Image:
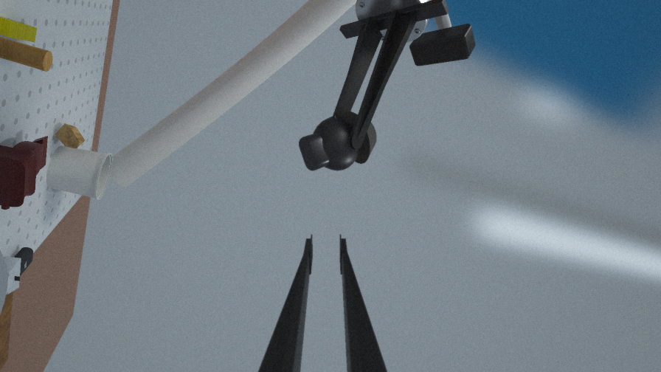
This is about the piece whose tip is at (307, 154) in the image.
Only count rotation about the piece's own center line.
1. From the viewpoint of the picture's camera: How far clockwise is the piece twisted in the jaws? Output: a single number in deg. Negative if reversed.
-14
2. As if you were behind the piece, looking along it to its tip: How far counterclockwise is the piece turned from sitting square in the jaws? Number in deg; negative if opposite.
-14
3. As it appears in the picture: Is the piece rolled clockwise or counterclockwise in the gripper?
Counterclockwise
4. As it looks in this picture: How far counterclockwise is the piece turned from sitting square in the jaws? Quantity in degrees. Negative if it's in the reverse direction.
14
